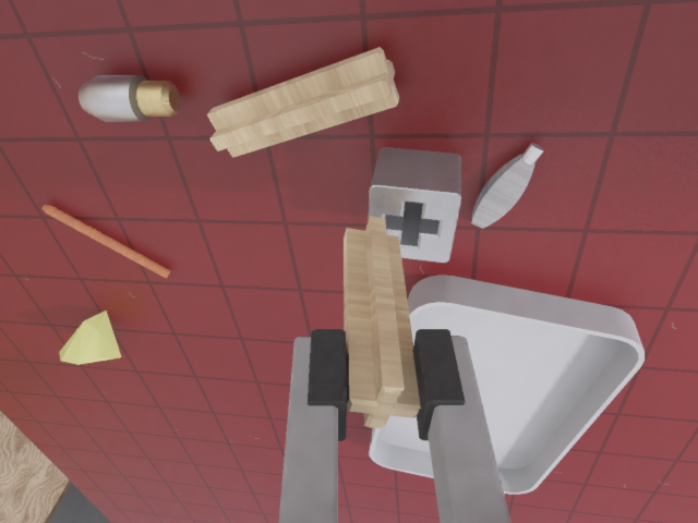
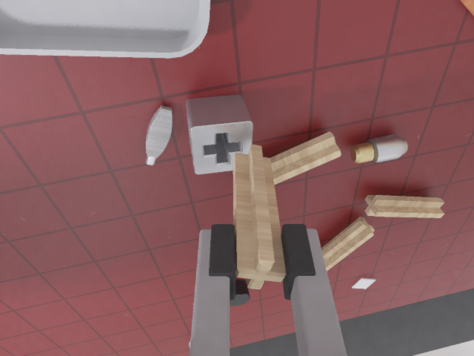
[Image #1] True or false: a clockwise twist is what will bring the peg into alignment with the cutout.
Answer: False
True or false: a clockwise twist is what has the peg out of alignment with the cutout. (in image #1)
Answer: True
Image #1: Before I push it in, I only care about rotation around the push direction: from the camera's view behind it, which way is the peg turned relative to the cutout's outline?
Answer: Clockwise
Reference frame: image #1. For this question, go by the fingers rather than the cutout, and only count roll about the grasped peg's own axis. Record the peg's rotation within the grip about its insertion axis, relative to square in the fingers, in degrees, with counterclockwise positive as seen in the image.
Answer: -12°
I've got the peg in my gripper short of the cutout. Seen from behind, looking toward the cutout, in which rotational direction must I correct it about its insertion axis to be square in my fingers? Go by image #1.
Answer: Counter-clockwise
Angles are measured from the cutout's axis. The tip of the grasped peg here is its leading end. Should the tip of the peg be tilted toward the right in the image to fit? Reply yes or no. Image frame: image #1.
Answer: yes
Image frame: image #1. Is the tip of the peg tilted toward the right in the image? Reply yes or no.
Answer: no
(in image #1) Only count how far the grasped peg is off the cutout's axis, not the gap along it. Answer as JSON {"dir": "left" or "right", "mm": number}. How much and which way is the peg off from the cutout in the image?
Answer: {"dir": "left", "mm": 14.3}
